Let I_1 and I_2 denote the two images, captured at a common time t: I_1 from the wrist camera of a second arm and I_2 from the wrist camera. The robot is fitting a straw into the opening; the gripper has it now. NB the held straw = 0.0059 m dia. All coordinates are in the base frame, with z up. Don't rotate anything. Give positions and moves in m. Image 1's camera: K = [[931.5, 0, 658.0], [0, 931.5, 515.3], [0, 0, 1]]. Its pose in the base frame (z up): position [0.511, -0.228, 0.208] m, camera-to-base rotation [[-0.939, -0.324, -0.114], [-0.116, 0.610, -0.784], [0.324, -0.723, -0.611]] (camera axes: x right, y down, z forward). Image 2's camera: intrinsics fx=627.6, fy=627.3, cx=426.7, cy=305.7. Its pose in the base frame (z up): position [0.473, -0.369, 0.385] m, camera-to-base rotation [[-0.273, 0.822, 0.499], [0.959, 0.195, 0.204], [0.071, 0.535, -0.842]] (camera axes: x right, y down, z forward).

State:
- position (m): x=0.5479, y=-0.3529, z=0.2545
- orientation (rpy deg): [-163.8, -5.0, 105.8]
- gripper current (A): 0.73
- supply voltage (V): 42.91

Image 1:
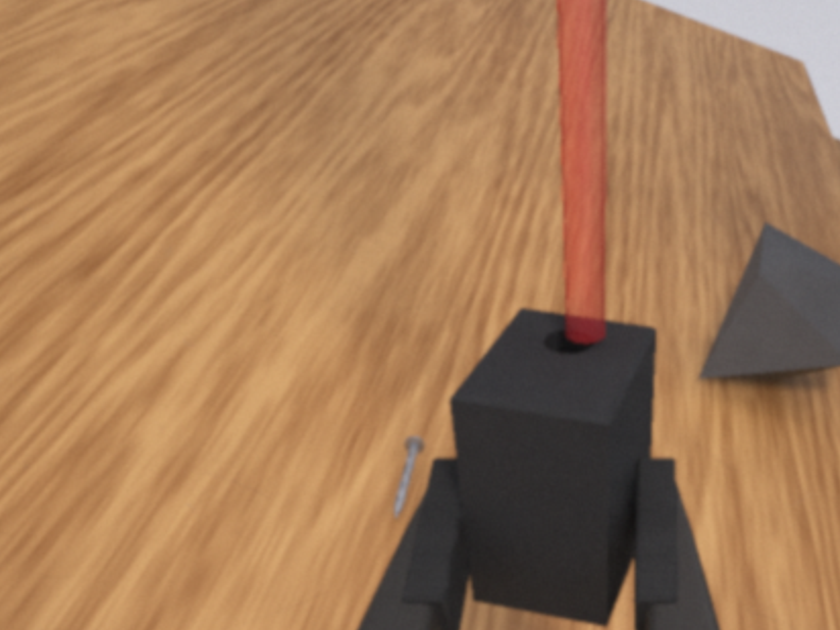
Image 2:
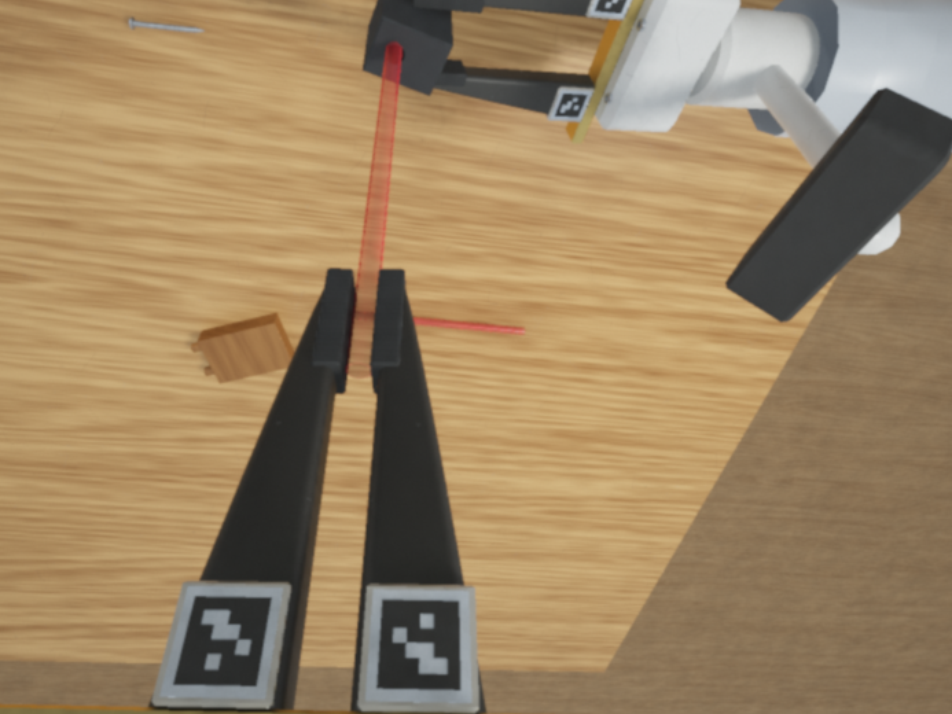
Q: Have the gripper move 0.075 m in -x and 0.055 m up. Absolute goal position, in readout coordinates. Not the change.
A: x=0.4729, y=-0.3529, z=0.3095
